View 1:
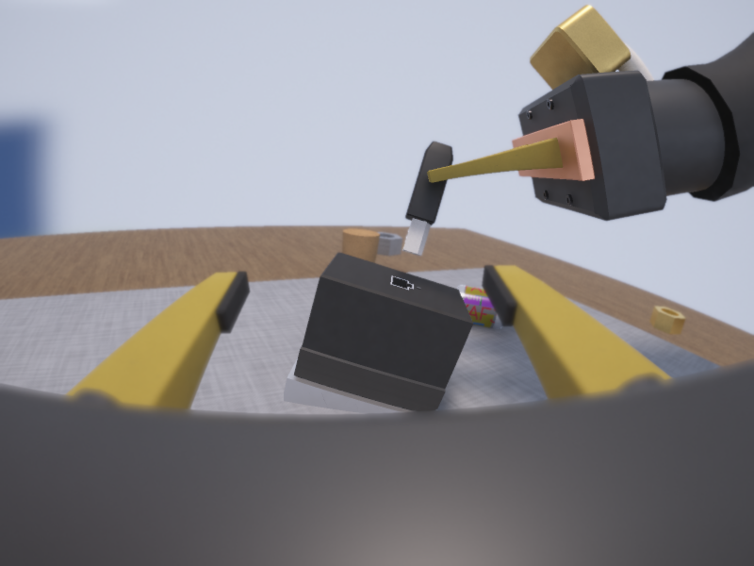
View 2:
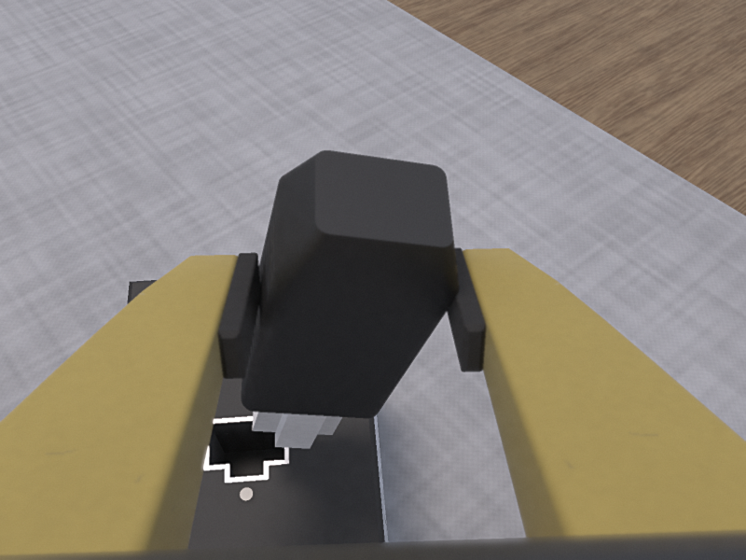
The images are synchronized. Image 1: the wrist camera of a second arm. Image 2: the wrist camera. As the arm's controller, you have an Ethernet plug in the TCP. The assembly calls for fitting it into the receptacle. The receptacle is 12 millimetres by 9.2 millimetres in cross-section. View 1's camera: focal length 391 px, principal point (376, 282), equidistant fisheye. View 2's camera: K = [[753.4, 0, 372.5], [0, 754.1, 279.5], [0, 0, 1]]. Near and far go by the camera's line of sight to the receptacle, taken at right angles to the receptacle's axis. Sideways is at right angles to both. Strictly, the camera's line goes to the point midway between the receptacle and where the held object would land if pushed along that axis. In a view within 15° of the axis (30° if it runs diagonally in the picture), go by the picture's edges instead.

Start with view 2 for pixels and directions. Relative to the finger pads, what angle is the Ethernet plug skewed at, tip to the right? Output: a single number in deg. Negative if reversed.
-14
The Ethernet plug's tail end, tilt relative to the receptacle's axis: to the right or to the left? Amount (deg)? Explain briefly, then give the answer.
Tip at (292, 412)
50 mm back along its center line: (379, 208)
If it were straight, that would be at (248, 208)
The difference has a component of 125.2 px to the right
At about 10.91 px/mm, that's 125.2 / 10.91 = 11.5 mm
Its tail end leans asin(11.5 / 50) = 13° that way, so its tip points to the left
Answer: right, 13°
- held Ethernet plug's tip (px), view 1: (409, 252)
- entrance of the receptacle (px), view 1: (400, 282)
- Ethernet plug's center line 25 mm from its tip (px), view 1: (425, 200)
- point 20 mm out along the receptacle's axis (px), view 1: (414, 240)
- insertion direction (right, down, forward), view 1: [-0.29, 0.91, 0.30]
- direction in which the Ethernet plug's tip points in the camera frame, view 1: [-0.29, 0.95, 0.06]
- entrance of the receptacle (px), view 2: (246, 441)
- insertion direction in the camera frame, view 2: [-0.01, 0.51, 0.86]
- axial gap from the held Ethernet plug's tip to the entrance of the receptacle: 12.5 mm
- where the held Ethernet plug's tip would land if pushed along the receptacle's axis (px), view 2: (299, 440)
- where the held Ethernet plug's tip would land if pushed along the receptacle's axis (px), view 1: (401, 277)
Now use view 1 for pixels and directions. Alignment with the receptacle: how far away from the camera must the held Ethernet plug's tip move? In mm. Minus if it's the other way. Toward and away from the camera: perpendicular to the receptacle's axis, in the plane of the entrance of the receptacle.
-8.4
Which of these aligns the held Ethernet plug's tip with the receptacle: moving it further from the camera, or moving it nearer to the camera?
nearer
